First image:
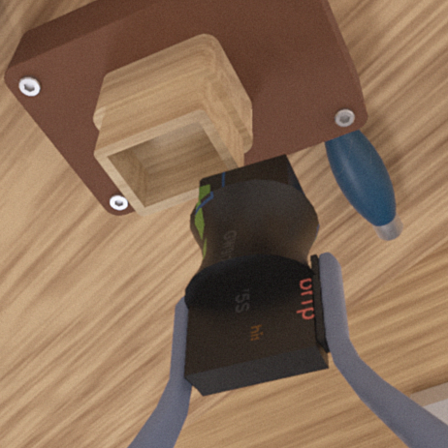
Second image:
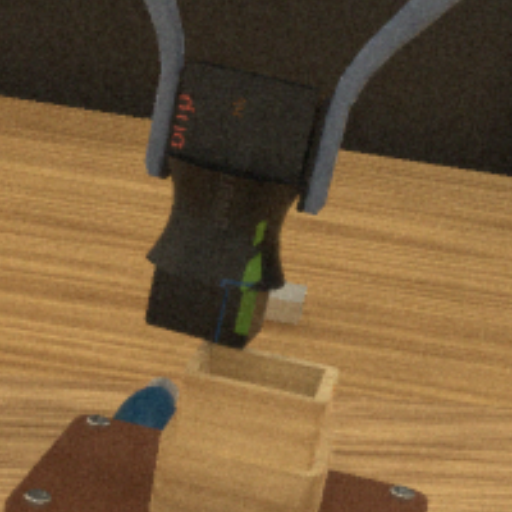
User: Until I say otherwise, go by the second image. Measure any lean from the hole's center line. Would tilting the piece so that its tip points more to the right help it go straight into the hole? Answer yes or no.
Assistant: yes

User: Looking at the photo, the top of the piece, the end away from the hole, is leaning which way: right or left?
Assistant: right

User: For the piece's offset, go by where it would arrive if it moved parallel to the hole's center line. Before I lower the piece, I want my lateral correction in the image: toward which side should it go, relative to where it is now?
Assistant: The right.

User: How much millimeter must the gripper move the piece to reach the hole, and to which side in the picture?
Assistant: 12.1 mm to the right

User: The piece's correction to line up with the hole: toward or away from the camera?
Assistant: Toward

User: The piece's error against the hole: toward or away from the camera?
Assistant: Away

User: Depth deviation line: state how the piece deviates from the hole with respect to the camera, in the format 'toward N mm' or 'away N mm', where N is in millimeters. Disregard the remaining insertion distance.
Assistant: away 13.7 mm

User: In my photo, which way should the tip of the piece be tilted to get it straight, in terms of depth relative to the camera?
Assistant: Away from the camera

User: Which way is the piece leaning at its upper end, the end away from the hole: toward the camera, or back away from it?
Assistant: Back away from it

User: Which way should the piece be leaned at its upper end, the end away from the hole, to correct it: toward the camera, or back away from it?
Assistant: Toward the camera
